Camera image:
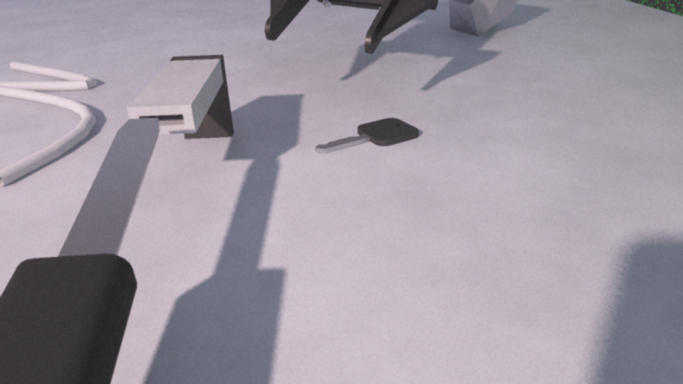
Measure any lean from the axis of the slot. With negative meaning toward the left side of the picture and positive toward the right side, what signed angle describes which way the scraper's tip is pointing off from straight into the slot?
-4°
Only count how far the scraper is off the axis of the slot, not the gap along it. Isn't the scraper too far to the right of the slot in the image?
No
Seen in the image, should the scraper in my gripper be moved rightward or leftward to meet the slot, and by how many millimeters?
Rightward, 1.9 mm
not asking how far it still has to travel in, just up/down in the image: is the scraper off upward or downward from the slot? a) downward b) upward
b
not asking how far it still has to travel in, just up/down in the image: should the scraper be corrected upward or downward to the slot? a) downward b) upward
a
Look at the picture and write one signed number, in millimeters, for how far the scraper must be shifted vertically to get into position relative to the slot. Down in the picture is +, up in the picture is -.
+5.1 mm
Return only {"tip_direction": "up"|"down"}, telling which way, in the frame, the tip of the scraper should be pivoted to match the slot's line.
{"tip_direction": "down"}
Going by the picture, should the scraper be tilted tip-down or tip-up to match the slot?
tip-down
